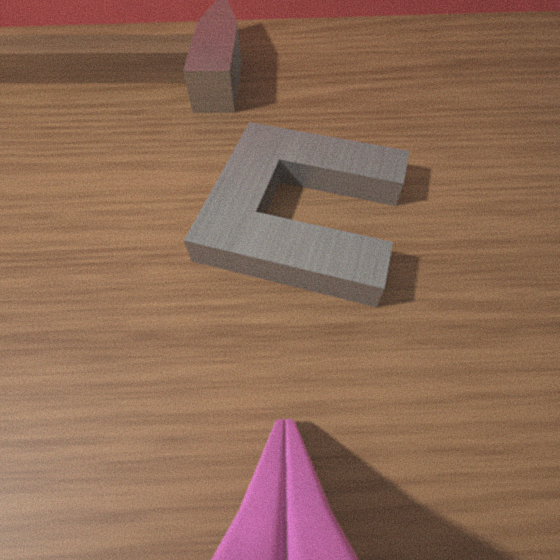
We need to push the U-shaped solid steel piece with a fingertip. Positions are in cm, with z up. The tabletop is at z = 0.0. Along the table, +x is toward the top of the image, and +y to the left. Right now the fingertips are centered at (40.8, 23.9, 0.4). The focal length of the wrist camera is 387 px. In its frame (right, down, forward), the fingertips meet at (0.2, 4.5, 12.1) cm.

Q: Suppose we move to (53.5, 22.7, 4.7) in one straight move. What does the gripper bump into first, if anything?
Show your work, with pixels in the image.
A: Path of the gripper's tip: (285, 423) to (312, 65)
Height above the table: 0.4 cm to 4.7 cm
Nothing is in the way.
Answer: Nothing

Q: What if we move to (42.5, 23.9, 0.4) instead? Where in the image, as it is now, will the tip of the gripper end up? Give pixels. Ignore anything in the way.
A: (284, 369)
